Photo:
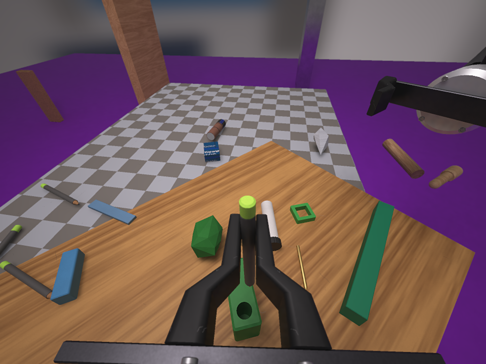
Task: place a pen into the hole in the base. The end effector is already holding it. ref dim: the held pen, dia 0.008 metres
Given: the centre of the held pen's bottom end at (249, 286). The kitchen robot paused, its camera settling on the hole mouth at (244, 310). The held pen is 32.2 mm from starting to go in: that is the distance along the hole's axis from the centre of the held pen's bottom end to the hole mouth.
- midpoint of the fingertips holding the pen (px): (248, 226)
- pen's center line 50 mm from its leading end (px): (249, 255)
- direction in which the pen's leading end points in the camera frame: [0.03, 0.74, 0.67]
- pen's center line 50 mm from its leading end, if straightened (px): (250, 255)
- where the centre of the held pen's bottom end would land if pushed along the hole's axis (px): (249, 300)

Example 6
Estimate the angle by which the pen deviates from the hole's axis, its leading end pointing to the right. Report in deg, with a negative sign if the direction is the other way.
1

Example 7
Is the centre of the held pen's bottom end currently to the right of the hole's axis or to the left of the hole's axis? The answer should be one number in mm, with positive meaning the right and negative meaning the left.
4.7

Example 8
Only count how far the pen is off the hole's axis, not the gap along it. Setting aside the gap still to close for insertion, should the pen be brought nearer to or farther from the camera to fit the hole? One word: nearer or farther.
nearer

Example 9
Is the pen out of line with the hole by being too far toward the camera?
No
